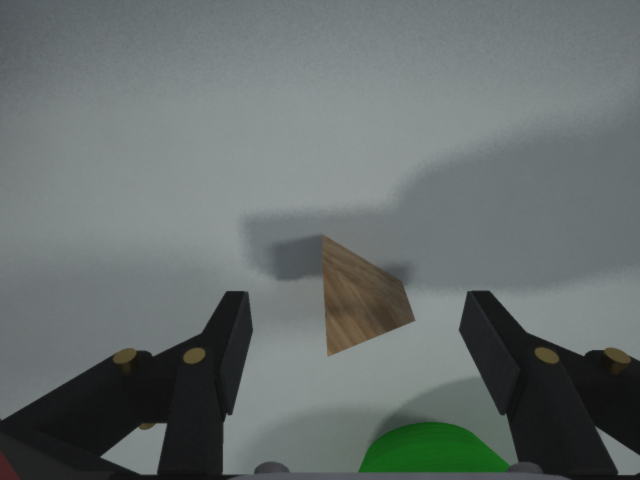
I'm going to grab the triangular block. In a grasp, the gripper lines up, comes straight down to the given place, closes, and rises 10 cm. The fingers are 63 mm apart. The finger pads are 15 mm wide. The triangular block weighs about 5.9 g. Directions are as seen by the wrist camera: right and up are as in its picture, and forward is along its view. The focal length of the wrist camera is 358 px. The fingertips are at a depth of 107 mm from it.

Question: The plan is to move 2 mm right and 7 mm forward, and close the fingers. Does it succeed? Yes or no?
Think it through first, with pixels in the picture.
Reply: Open fingertips: [263, 305] and [461, 305]
Their height above the table: 15 mm
Way in: clear.
The fingers overlap it by 6 mm from their tips.
Width at the pads: 27 mm
Once gripped, the pads press on it head-on.
Weight: about 5.9 g
Center of mass: [352, 296], 3 mm horizontally from the middle of where it's gripped
The pads can hold that.
Answer: Yes

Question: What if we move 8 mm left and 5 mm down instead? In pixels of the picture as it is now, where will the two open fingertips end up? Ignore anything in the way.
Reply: [224, 328] and [436, 327]

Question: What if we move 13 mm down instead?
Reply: [250, 353] and [462, 353]
